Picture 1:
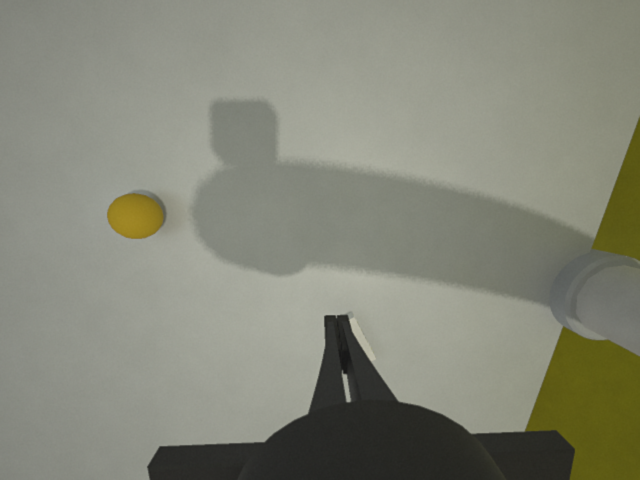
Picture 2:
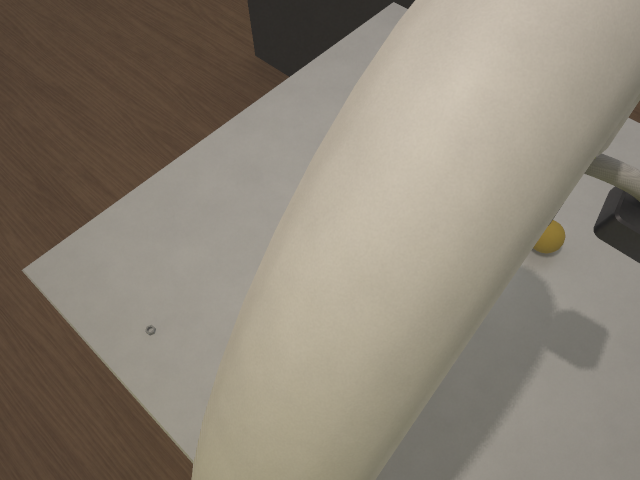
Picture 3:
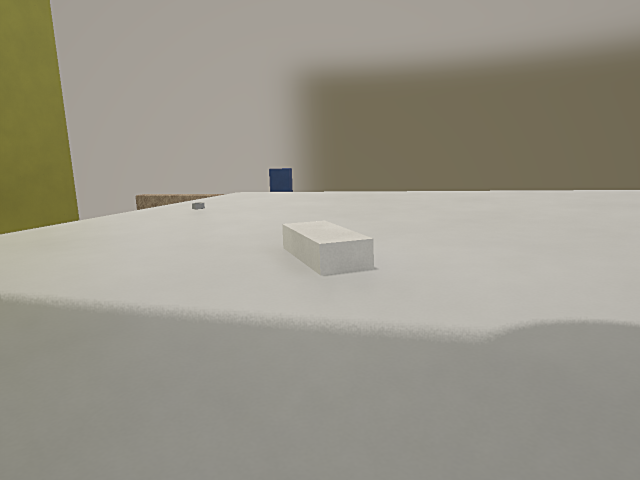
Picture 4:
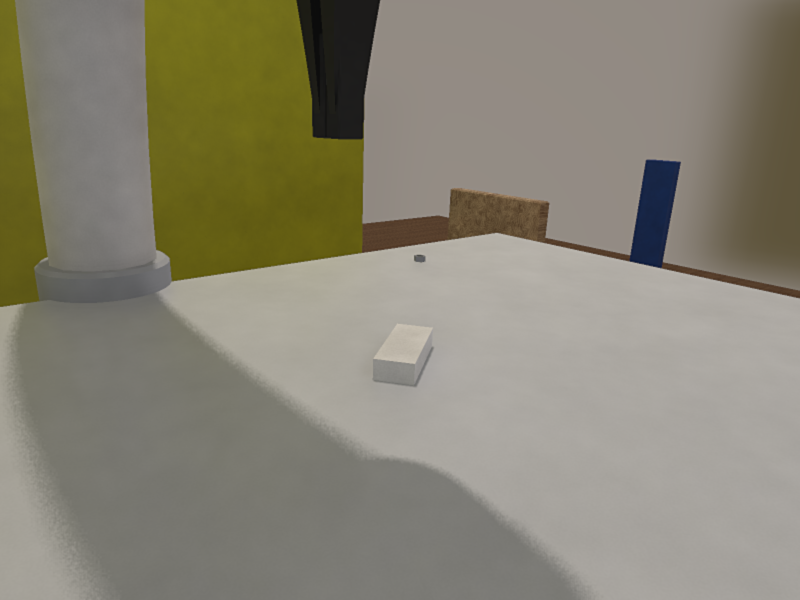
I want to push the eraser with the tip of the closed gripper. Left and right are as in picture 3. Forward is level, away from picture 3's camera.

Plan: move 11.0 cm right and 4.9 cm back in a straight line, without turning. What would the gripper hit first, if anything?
Nothing
